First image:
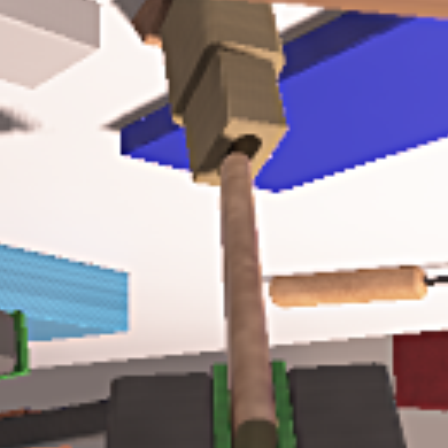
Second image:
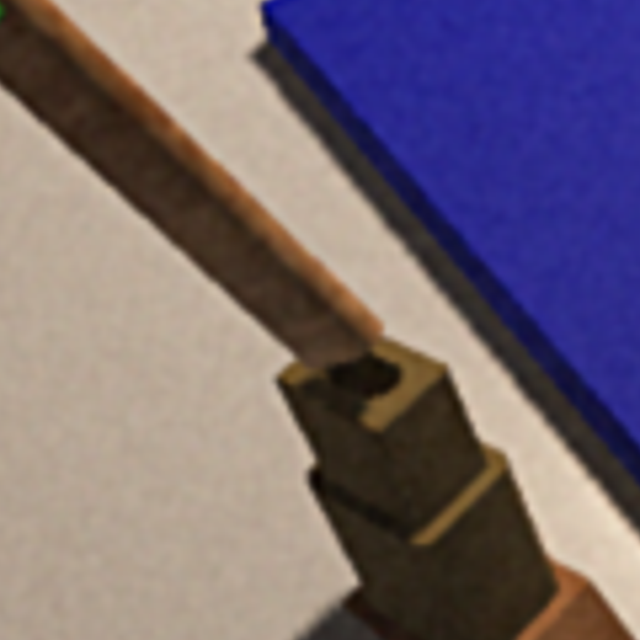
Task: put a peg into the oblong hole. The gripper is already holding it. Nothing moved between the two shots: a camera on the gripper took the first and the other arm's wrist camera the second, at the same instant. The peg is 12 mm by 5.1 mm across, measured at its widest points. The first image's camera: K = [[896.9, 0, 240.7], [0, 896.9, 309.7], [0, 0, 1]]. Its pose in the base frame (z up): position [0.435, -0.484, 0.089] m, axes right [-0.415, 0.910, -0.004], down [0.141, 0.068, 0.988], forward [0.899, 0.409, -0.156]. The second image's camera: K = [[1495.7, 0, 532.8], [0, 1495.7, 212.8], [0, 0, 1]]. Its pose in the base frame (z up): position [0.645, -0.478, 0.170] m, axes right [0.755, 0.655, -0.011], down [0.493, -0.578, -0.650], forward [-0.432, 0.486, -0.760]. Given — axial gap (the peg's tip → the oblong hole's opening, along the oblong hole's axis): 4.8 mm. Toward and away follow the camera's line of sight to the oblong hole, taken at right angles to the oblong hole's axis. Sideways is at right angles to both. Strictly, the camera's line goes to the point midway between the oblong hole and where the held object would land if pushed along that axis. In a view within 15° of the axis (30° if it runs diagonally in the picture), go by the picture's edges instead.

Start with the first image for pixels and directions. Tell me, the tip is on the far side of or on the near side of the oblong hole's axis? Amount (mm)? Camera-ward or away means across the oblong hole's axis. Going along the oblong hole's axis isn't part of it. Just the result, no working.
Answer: far side, 1 mm
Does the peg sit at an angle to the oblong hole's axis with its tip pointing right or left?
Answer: right
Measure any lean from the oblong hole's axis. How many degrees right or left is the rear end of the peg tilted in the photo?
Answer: 3° left.
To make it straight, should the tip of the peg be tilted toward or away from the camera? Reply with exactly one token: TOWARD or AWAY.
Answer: TOWARD
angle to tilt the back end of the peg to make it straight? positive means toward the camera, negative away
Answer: -21°
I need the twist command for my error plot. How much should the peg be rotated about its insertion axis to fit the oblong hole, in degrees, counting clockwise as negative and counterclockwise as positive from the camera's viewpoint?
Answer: -17°
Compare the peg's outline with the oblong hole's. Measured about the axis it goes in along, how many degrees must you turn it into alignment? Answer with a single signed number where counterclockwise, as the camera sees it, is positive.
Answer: -17 degrees
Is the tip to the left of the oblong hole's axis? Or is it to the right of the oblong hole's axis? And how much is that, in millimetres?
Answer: left, 1 mm
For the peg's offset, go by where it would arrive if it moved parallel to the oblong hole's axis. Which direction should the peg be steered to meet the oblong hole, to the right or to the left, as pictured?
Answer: It should be steered to the right.
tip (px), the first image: (235, 183)
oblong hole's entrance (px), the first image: (238, 157)
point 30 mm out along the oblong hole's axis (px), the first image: (265, 309)
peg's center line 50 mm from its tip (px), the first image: (250, 397)
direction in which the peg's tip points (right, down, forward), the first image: [-0.05, -0.66, 0.75]
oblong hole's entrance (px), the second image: (358, 370)
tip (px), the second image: (344, 345)
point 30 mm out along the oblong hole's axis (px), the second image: (249, 141)
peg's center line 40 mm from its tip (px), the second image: (55, 72)
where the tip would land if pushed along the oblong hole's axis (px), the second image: (360, 379)
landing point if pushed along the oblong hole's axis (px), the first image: (231, 161)
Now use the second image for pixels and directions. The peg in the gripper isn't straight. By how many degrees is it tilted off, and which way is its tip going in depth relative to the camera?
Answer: 10°, tip toward the camera
